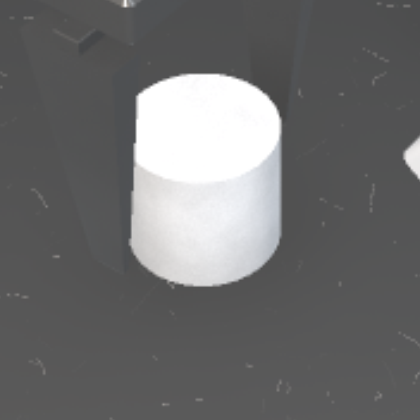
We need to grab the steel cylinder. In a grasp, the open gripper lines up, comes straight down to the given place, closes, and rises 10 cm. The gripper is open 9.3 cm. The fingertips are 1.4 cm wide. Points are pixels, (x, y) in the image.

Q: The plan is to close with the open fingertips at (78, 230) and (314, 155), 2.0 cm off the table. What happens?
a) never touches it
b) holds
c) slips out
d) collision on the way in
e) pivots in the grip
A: b
